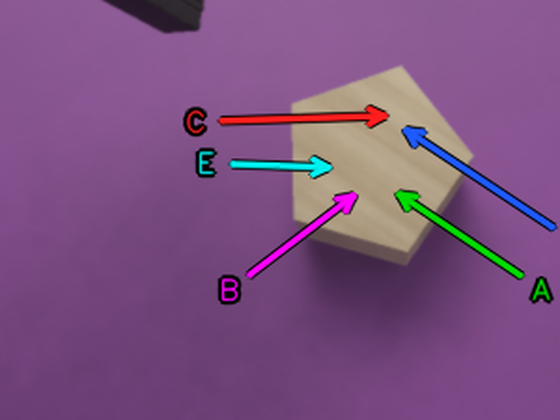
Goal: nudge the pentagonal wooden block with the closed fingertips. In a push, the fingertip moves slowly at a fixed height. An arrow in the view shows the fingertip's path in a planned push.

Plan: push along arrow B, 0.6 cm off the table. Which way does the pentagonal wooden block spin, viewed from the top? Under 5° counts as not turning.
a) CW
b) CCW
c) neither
c
